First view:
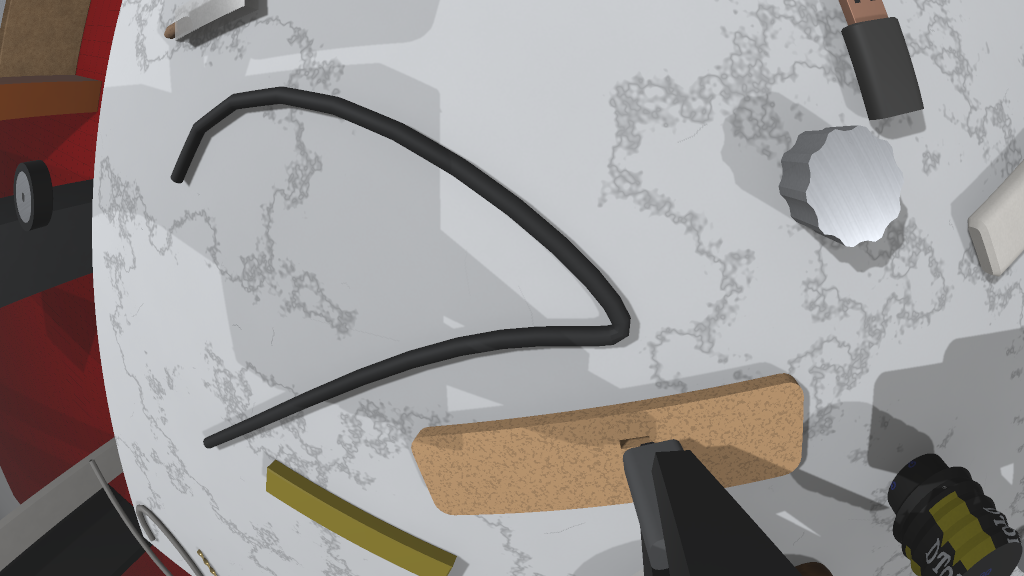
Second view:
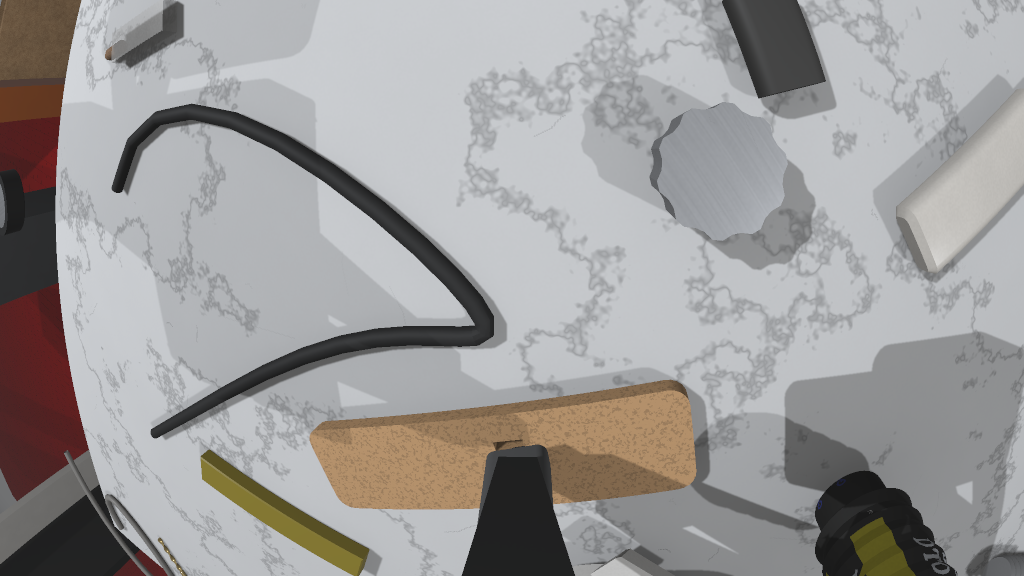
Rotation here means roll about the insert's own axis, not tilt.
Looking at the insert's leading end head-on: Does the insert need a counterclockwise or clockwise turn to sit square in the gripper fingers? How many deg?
13° counterclockwise
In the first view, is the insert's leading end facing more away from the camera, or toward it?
away
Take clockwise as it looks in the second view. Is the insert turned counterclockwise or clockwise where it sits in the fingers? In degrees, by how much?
13° counterclockwise
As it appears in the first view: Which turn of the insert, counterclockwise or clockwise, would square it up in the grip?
clockwise
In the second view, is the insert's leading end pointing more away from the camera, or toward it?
away
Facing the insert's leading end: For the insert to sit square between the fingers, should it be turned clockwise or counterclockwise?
counterclockwise
